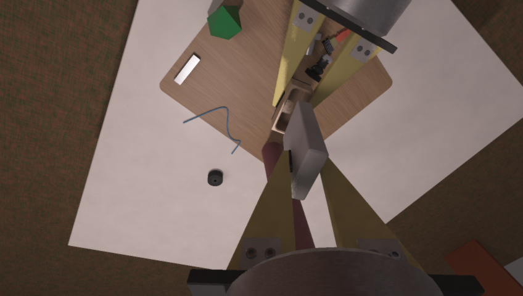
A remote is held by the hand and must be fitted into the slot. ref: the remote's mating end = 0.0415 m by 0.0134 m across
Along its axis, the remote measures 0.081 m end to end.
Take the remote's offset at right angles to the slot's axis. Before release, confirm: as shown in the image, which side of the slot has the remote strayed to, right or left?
Right
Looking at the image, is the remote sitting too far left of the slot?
No
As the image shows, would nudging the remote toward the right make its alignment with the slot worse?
Yes
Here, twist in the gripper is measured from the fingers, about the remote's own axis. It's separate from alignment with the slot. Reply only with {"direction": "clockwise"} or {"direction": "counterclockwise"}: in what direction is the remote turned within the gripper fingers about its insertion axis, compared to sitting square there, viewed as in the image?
{"direction": "clockwise"}
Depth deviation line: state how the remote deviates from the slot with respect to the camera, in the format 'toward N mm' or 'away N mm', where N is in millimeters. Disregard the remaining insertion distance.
away 2.1 mm
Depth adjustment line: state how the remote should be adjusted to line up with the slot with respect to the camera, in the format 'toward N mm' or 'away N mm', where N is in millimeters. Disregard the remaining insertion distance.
toward 2.1 mm
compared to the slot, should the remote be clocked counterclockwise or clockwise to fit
clockwise
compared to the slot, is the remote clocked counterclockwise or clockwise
counterclockwise
